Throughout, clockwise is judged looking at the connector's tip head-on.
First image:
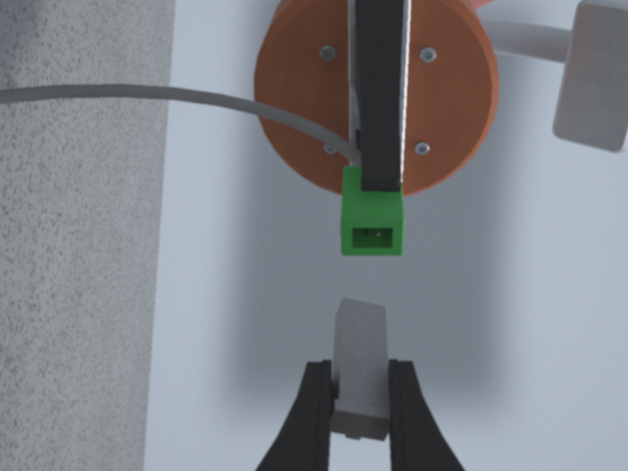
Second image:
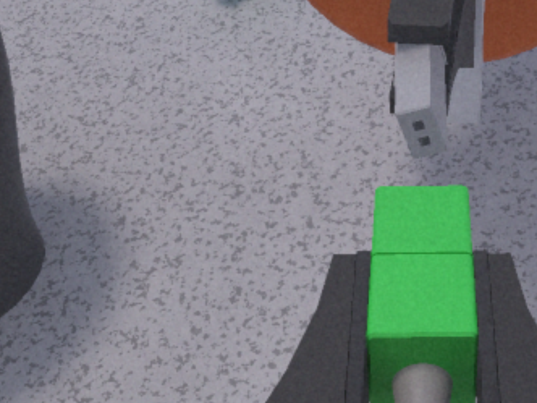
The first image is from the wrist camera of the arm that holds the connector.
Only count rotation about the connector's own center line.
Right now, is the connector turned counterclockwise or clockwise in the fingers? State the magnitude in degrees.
counterclockwise, 17°
